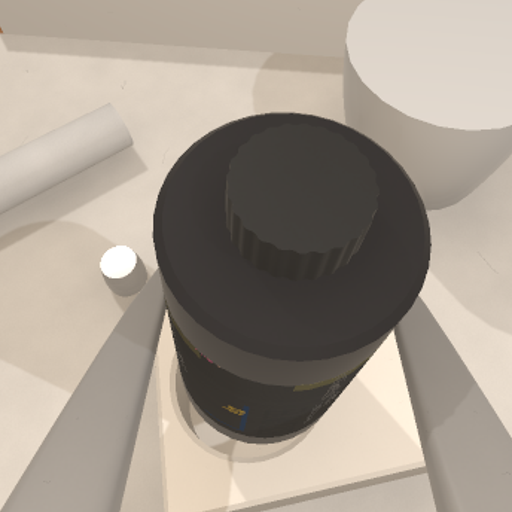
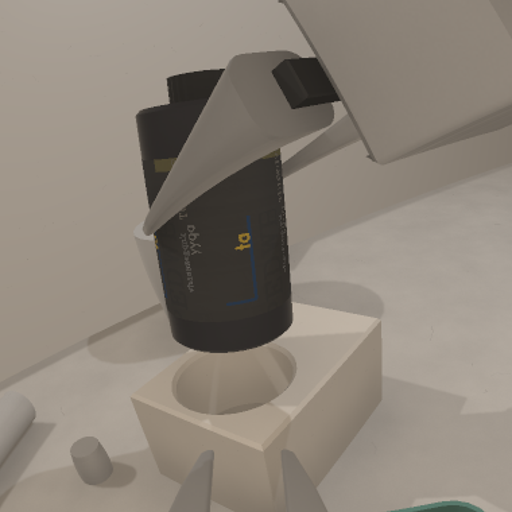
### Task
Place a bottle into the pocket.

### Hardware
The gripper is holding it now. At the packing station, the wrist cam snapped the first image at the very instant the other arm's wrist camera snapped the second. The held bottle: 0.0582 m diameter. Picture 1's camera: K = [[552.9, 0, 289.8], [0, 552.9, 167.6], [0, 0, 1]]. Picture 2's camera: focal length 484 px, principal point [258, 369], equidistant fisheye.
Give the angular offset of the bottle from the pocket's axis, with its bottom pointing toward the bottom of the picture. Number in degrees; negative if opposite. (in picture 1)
0
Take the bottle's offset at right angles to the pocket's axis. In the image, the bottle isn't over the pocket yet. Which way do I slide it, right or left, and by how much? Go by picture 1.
Left, 5.5 mm
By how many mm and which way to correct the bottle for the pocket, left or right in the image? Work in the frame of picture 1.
5.5 mm left
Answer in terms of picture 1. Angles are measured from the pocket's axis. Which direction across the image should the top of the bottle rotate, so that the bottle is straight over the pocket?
Left
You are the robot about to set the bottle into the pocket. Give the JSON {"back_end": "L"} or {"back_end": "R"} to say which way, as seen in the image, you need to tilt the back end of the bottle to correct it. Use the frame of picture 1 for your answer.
{"back_end": "L"}
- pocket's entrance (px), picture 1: [250, 373]
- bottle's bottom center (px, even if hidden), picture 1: [262, 356]
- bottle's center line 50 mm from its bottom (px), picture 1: [274, 307]
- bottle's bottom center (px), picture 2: [232, 325]
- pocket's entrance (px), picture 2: [233, 373]
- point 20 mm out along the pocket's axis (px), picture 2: [225, 339]
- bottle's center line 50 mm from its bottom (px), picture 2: [219, 223]
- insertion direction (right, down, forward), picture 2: [0.15, 0.82, 0.56]
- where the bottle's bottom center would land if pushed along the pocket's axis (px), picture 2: [241, 368]
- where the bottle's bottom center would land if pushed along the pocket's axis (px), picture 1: [263, 373]
